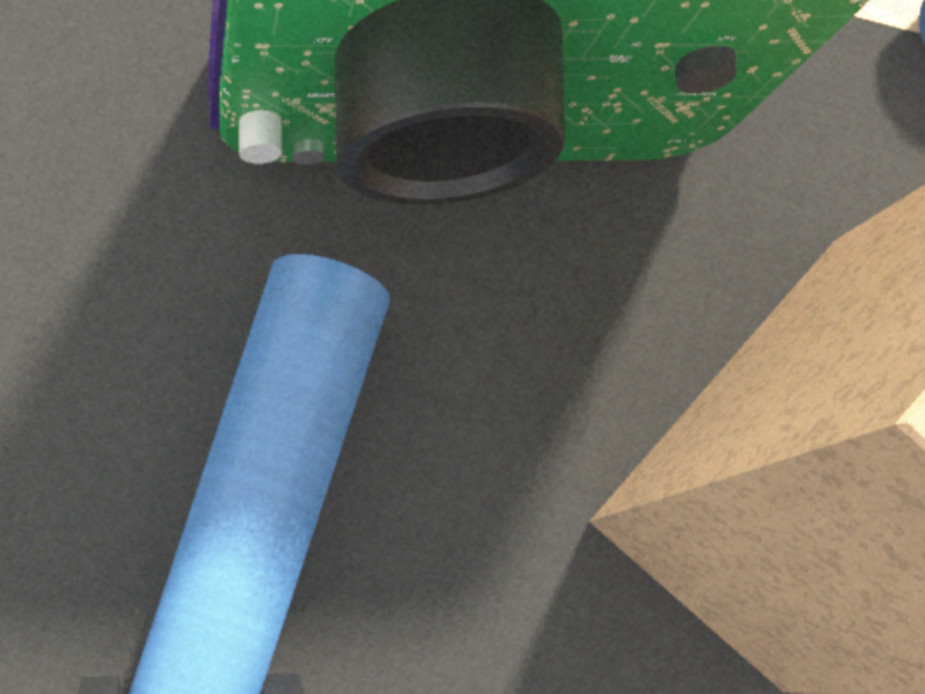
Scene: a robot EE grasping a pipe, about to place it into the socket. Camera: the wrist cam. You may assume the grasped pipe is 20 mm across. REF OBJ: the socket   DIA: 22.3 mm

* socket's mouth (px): [448, 160]
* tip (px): [330, 284]
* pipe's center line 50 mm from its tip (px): [234, 572]
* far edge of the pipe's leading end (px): [332, 306]
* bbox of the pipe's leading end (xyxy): [272, 254, 389, 311]
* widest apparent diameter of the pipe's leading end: 122 px
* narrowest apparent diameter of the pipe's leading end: 45 px
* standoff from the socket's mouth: 8.6 mm
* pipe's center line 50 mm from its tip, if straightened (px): [335, 588]
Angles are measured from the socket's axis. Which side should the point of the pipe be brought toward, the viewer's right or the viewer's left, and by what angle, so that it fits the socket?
The viewer's left, 19°
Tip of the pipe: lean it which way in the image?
Left
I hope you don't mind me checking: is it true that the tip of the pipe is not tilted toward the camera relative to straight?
Yes
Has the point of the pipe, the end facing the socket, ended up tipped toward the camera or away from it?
Away from it
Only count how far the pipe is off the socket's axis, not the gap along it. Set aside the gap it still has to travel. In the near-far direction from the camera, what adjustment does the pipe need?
Move it nearer the camera.
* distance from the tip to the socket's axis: 29.1 mm
